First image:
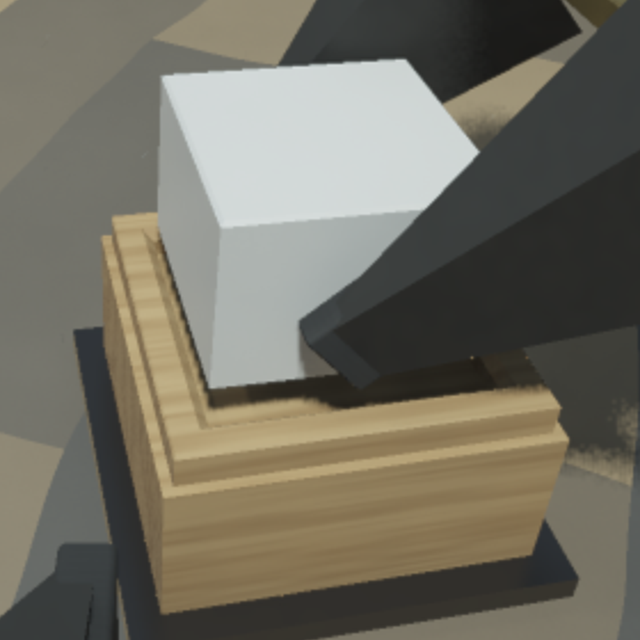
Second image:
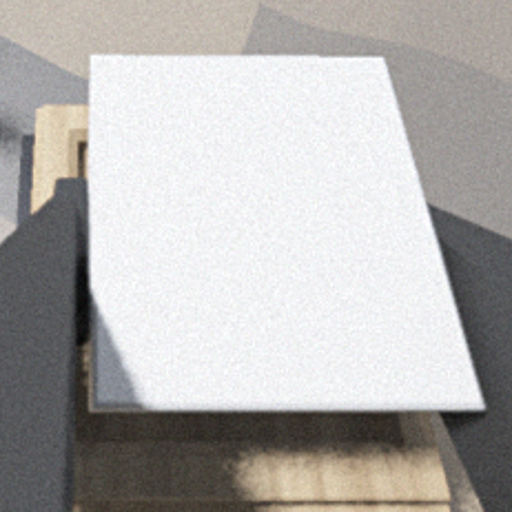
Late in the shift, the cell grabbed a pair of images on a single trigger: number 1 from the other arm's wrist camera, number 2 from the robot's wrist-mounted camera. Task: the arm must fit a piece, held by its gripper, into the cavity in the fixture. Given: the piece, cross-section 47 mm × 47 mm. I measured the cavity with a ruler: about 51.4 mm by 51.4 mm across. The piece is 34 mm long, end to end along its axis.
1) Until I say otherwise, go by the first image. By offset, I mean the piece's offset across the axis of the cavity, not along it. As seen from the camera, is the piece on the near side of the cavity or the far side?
near

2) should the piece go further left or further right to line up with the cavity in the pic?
further right

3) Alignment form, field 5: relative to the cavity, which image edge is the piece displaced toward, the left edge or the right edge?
Left edge
